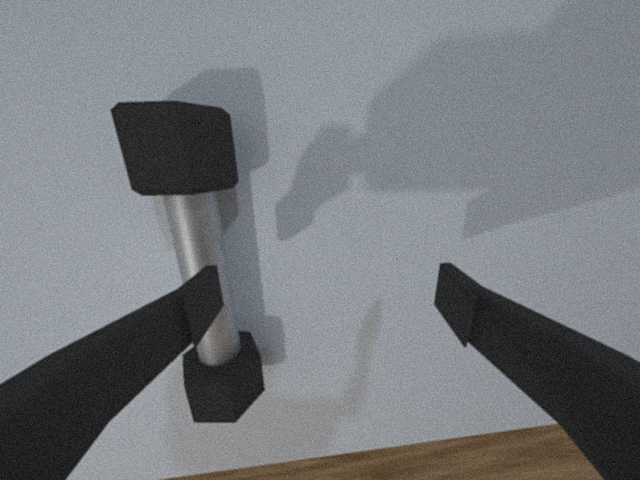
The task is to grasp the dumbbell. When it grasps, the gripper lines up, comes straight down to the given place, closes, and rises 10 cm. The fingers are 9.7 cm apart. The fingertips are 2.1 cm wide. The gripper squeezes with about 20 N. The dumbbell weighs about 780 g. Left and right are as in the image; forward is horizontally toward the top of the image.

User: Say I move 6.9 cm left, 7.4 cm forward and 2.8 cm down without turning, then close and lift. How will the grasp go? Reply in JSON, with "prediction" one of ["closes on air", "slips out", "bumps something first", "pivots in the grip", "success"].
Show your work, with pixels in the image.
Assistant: Open fingertips: (77, 115) and (284, 109)
Their height above the table: 1.7 cm
Way in: clear.
The fingers overlap it by 2.6 cm from their tips.
Width at the pads: 4.9 cm
Once gripped, the pads press on it head-on.
Weight: about 780 g
Center of mass: (206, 279), 8.2 cm horizontally from the middle of where it's gripped
That's more twist than the pads can resist.
Answer: {"prediction": "pivots in the grip"}

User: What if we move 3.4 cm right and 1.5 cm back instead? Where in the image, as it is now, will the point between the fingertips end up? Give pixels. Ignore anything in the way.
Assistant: (399, 314)

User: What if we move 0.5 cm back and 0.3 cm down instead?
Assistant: (327, 290)

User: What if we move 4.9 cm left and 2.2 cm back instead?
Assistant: (225, 324)

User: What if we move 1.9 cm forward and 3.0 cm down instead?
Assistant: (327, 225)

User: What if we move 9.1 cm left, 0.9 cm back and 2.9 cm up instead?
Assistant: (76, 343)

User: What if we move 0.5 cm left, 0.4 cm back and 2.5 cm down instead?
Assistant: (317, 269)
